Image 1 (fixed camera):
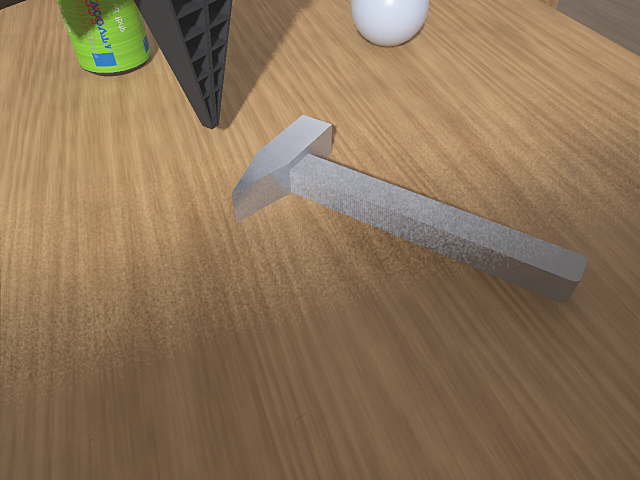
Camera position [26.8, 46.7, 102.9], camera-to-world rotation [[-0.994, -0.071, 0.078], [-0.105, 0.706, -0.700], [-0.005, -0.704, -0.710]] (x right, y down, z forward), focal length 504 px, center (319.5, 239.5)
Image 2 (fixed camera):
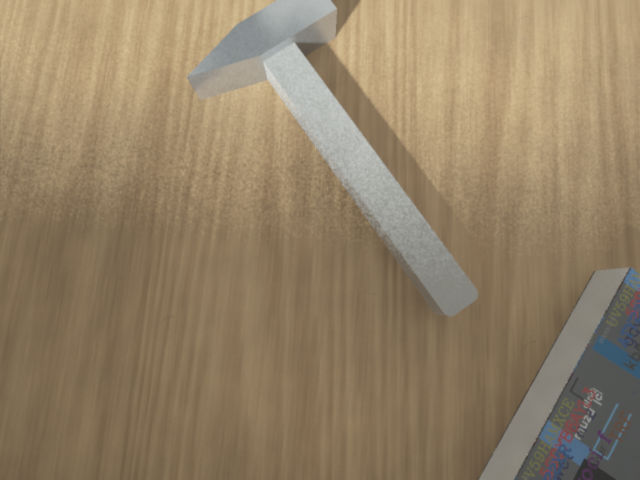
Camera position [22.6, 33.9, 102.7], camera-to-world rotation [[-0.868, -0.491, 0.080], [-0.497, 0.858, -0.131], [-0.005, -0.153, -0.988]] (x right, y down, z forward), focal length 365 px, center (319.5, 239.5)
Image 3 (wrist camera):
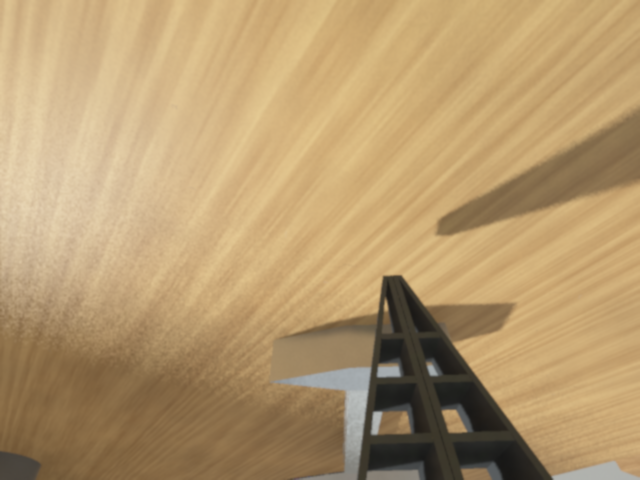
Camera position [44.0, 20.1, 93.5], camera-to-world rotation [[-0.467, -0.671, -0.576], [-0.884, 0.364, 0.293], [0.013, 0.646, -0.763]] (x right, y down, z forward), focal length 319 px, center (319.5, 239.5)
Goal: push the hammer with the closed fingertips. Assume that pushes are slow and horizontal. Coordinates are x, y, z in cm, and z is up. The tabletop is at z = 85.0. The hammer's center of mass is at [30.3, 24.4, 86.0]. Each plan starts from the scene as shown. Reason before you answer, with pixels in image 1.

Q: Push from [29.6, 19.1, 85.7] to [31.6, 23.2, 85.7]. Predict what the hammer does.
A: Center of mass: [300, 167]
Path: [322, 120] to [280, 157]
Looking along the push, its line passes 1.8 cm right of the center of mass.
Pushing on the right turns it counterclockwise.
Answer: It slides, and turns counterclockwise by about 20° (seen from above).

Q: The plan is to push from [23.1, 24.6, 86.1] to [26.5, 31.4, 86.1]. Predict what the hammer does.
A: Center of mass: [300, 167]
Path: [431, 174] to [363, 263]
Looking along the push, its line passes 6.5 cm left of the center of mass.
Pushing on the left turns it clockwise.
Answer: It slides, and turns clockwise by about 40° (seen from above).

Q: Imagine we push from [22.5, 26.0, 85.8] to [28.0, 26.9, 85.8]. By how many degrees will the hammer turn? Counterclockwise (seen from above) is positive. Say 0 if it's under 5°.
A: Center of mass: [300, 167]
Path: [445, 196] to [338, 201]
Looking along the push, its line passes 2.9 cm left of the center of mass.
Pushing on the left turns it clockwise.
Answer: -30

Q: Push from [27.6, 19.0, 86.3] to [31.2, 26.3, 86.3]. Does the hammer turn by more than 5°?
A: Center of mass: [300, 167]
Path: [354, 112] to [278, 183]
The line of the push goes through the center of mass.
That leaves almost no lever to turn it.
Answer: No
